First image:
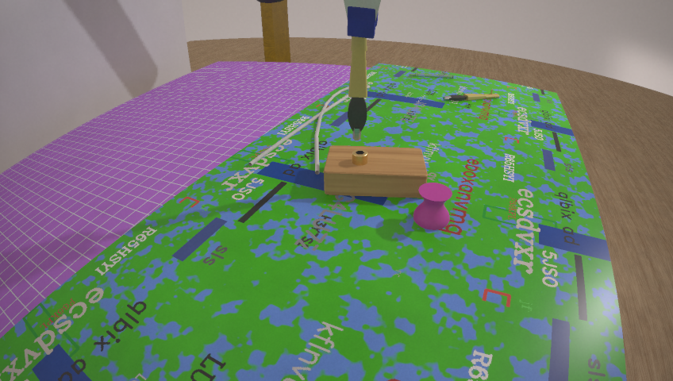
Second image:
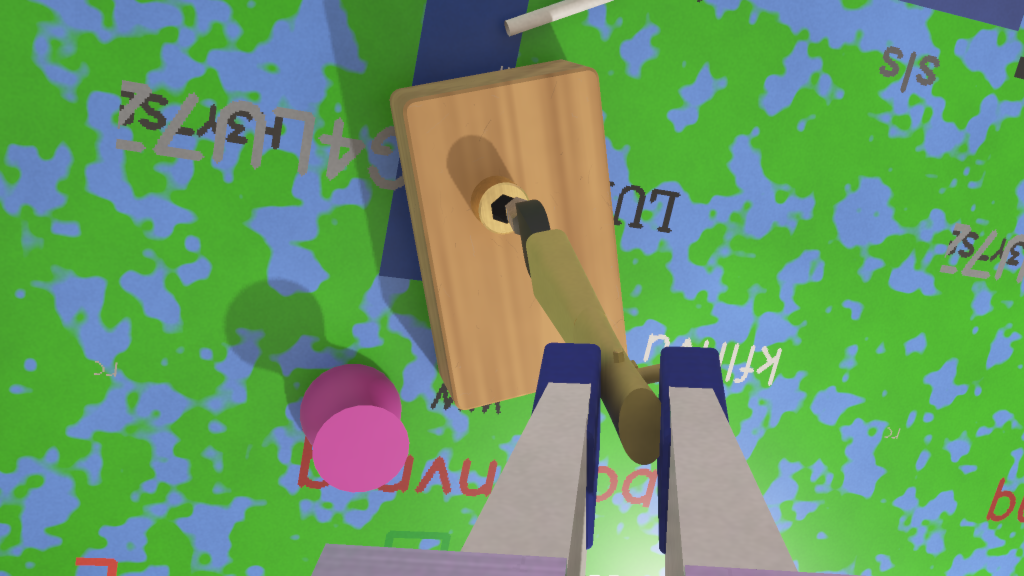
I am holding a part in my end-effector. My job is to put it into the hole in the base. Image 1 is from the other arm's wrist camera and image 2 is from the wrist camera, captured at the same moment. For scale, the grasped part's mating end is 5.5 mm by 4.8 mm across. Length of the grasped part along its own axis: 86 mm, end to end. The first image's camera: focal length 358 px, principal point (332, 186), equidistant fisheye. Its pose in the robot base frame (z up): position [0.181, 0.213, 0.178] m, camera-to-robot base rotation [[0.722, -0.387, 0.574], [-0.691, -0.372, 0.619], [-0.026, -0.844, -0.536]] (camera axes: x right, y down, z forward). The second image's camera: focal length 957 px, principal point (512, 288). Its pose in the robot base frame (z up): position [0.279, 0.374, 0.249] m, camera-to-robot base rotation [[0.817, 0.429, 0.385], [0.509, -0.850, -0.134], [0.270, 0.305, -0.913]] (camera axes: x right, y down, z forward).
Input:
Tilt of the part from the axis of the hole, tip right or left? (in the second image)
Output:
right
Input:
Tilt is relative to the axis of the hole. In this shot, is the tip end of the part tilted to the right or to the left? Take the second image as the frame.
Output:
It's tilted to the right.
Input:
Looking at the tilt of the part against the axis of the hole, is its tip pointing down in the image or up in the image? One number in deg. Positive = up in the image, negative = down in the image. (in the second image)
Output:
+2
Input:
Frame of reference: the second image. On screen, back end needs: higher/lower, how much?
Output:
Higher, 2°
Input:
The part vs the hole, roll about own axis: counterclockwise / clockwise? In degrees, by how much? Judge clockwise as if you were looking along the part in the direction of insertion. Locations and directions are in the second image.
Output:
1° counterclockwise
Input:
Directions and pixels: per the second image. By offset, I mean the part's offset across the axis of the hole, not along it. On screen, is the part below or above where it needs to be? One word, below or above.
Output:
above
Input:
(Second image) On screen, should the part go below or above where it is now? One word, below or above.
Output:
below
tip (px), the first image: (356, 138)
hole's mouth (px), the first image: (360, 152)
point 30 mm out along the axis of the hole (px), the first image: (360, 111)
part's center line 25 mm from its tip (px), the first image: (357, 105)
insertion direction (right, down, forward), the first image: [0.03, 0.84, 0.54]
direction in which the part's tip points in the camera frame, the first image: [0.01, 0.77, 0.64]
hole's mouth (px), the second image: (504, 209)
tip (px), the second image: (518, 209)
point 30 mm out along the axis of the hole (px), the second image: (549, 248)
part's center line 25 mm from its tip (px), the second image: (541, 250)
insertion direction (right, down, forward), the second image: [-0.27, -0.31, 0.91]
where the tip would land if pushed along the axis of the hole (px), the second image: (503, 197)
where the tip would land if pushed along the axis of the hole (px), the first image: (356, 152)
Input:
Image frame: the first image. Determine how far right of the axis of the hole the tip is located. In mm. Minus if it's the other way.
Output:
-2.4
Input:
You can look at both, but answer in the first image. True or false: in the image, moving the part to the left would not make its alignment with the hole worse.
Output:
False
